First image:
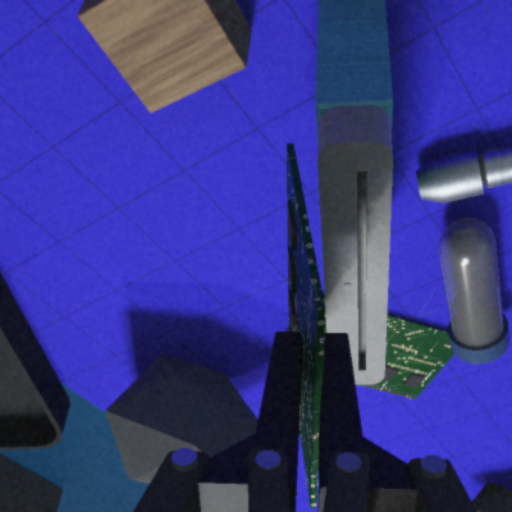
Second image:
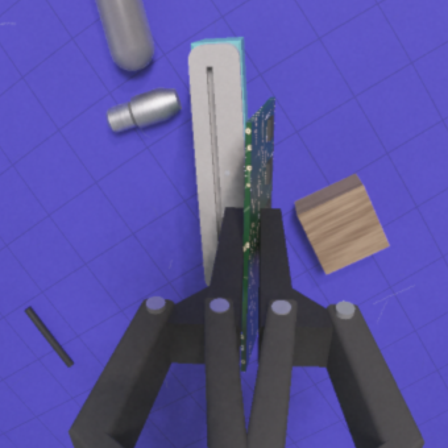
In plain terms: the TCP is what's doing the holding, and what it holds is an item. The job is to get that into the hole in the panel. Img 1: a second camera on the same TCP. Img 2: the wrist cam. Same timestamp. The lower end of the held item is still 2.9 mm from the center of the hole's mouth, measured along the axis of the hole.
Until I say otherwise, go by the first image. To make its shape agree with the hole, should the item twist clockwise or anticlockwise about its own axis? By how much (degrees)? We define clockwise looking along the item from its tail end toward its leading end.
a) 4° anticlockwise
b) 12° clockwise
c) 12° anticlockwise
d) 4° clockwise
a
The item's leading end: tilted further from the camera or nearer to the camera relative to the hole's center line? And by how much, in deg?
0°
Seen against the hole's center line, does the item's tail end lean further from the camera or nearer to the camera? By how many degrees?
0°
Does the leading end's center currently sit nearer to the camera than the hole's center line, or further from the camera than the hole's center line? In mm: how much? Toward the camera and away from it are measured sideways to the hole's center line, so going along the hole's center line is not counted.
9.9 mm nearer
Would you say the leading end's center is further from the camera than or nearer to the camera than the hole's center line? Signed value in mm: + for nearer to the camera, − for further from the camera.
9.9
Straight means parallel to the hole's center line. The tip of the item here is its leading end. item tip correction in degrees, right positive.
9
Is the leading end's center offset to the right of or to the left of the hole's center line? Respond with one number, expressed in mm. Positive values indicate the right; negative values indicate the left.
-19.0
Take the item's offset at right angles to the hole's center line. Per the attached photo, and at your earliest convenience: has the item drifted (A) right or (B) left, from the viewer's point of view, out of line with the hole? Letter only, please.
B
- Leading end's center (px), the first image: (290, 265)
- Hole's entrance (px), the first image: (362, 285)
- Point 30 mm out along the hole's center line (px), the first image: (364, 373)
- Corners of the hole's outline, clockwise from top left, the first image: (357, 174), (367, 174), (365, 368), (358, 368)
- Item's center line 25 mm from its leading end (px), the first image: (302, 338)
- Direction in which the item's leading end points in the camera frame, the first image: [-0.11, -0.76, 0.63]
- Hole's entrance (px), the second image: (216, 173)
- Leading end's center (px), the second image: (269, 202)
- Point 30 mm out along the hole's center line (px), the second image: (209, 198)
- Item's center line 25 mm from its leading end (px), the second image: (259, 226)
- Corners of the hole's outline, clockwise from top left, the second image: (206, 69), (212, 69), (225, 268), (219, 268)
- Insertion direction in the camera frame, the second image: [0.03, -0.34, 0.94]
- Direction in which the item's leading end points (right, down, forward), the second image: [0.18, -0.34, 0.92]
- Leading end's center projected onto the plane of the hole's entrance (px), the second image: (269, 200)
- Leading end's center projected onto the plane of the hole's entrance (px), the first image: (291, 258)
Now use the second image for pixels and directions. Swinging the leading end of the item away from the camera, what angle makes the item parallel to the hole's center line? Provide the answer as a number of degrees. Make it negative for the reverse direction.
1
